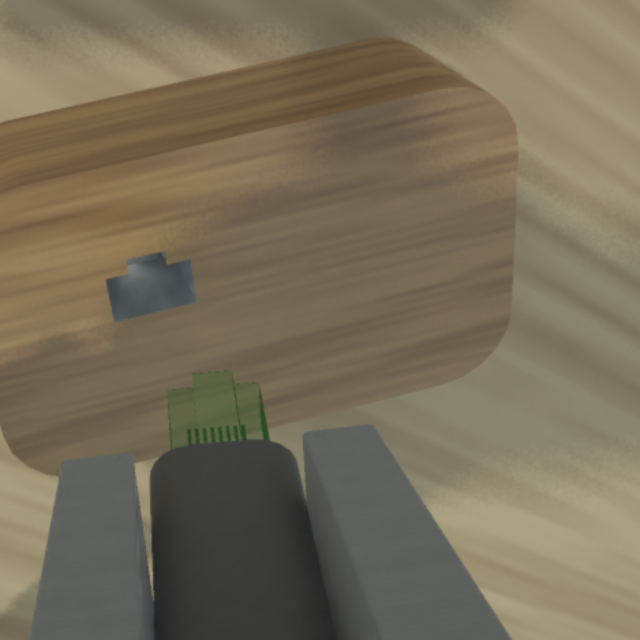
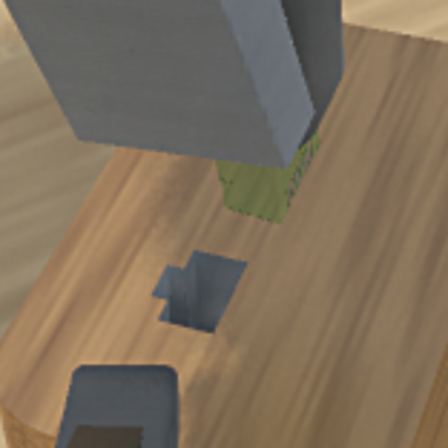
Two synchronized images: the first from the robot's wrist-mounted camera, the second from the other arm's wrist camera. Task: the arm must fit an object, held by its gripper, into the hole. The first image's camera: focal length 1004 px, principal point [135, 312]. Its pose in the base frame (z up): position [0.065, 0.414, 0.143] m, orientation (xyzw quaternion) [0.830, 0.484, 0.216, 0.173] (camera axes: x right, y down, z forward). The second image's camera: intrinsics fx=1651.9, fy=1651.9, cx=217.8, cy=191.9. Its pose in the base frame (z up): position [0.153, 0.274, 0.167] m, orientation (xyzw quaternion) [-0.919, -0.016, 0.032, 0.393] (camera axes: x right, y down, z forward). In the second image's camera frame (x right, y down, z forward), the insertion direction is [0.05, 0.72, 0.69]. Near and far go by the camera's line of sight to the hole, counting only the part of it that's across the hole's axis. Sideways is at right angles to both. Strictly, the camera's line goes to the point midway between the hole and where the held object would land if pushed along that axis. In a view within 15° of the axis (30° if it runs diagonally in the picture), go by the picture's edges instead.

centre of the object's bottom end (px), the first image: [214, 404]
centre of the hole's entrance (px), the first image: [152, 290]
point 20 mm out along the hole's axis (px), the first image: [185, 369]
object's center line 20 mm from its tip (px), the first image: [228, 517]
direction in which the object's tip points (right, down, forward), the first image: [-0.01, -0.55, 0.84]
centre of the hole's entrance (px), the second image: [203, 290]
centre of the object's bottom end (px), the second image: [273, 177]
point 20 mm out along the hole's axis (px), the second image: [193, 166]
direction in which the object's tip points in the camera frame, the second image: [0.09, 0.59, 0.81]
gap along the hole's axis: 17.8 mm
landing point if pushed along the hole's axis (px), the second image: [276, 287]
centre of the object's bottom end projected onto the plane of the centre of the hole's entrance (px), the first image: [181, 333]
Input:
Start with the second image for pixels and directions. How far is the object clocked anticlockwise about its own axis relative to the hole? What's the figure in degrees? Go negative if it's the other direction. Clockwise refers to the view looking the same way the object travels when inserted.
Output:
-4
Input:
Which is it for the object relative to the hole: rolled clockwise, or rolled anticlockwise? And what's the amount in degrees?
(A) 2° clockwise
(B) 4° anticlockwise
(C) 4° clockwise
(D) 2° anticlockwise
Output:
C
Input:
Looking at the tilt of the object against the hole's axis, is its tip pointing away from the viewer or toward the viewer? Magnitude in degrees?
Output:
10° away
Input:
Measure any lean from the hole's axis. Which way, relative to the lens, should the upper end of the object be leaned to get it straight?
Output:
Away from the lens
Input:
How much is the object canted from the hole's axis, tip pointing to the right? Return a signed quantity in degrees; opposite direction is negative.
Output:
3
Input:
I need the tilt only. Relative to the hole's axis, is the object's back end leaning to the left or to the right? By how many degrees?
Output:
3° left
